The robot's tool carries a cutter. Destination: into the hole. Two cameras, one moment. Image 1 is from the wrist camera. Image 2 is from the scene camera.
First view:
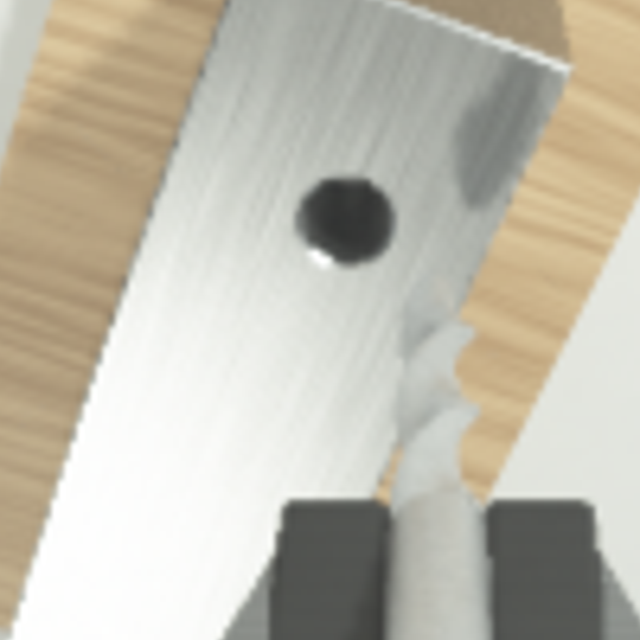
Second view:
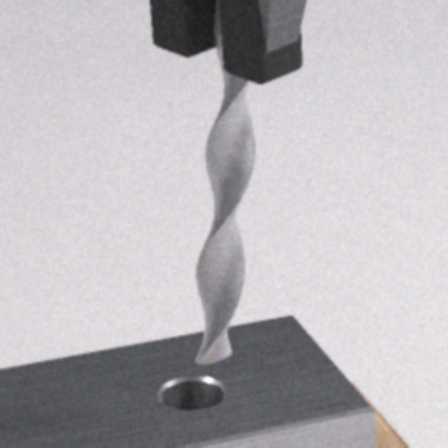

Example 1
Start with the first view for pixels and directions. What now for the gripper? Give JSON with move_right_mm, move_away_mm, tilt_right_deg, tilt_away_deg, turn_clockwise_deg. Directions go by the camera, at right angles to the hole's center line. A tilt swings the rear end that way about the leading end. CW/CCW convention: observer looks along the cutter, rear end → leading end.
{"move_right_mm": -7.8, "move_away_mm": -2.5, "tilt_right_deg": 0, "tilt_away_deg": 6, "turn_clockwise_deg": 0}
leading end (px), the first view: [437, 302]
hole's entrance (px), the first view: [345, 222]
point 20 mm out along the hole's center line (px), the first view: [332, 332]
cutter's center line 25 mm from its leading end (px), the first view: [437, 432]
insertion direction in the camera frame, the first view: [0.00, -0.61, 0.80]
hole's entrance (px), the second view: [192, 393]
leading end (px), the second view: [213, 356]
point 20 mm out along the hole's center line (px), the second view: [190, 245]
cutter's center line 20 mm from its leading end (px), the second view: [226, 197]
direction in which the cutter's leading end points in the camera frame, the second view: [-0.10, 0.97, 0.21]
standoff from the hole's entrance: 9 mm
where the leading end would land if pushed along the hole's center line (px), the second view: [214, 423]
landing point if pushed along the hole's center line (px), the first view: [437, 255]
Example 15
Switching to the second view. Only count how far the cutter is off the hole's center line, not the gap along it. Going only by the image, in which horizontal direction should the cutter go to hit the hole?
Leftward
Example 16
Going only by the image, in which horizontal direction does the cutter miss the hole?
Rightward
